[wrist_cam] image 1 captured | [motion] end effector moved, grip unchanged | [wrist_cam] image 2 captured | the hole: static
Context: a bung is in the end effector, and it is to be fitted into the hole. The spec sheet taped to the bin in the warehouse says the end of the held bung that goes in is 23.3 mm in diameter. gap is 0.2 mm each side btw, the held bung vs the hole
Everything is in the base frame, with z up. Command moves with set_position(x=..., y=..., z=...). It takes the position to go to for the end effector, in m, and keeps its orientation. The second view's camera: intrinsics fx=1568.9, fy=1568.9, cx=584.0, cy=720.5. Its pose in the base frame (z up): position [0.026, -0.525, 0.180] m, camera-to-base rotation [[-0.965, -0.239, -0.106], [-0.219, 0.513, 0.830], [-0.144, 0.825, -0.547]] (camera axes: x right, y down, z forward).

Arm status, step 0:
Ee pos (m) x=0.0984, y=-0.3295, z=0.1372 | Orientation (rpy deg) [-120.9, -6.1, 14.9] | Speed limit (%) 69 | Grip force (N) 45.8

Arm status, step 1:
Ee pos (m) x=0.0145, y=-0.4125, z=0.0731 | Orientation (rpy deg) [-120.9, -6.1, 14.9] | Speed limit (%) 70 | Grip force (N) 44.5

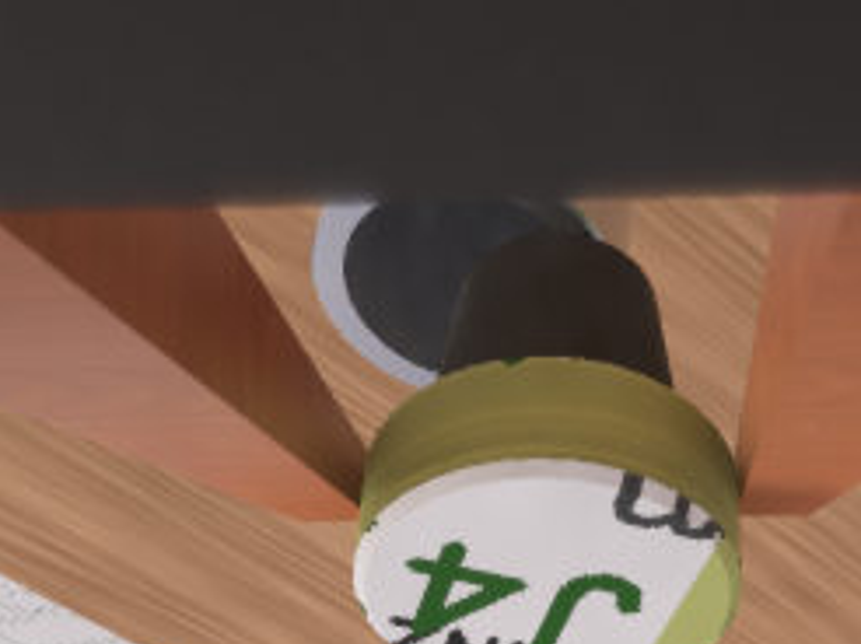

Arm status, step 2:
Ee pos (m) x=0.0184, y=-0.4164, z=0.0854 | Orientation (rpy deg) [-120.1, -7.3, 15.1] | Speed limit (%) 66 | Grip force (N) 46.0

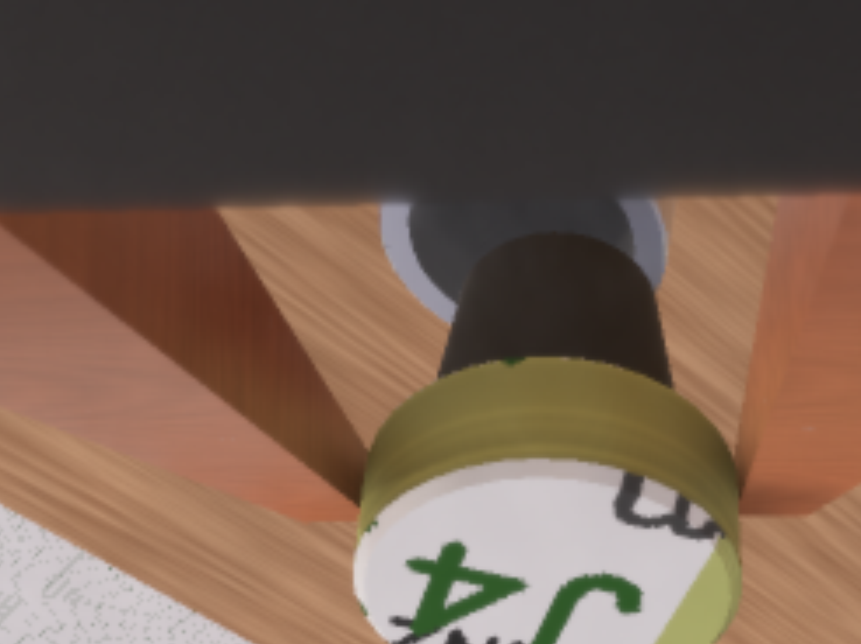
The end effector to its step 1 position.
set_position(x=0.0145, y=-0.4125, z=0.0731)
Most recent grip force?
46.0 N
